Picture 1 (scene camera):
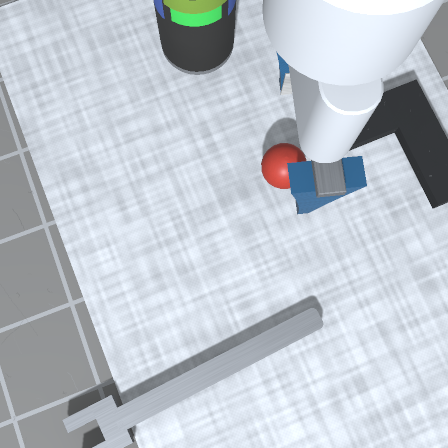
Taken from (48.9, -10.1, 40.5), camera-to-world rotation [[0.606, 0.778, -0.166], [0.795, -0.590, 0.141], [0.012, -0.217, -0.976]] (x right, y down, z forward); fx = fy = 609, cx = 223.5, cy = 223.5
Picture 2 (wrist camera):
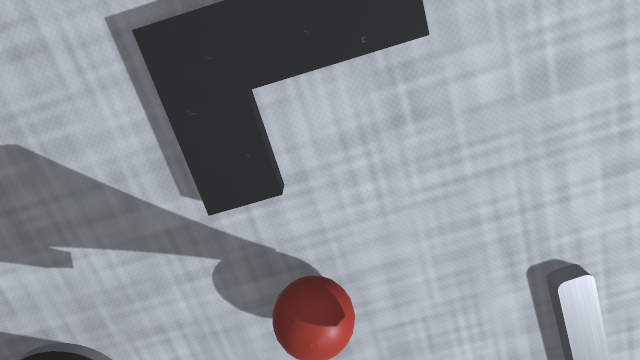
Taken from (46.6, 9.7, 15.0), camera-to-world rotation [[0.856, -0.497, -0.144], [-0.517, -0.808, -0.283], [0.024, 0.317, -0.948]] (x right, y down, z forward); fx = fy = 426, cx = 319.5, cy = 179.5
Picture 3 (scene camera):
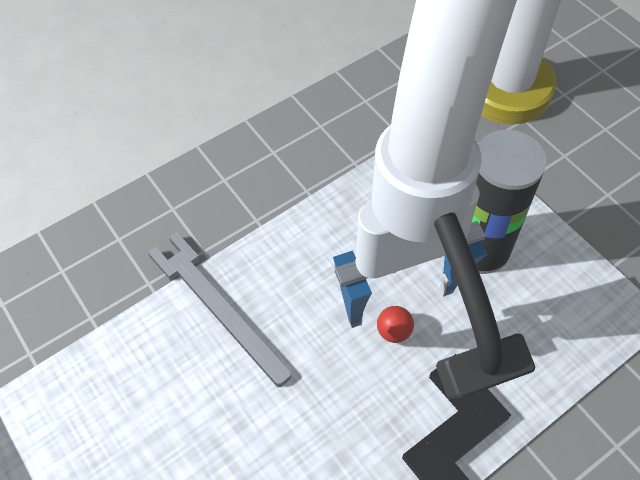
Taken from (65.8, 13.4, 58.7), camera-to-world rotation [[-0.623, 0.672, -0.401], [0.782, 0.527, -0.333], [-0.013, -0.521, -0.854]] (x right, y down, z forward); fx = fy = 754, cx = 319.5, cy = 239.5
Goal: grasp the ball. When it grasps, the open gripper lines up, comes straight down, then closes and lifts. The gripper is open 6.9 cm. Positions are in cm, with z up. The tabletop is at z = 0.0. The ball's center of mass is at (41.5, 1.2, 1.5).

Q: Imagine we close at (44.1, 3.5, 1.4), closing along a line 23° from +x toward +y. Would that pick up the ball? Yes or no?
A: No
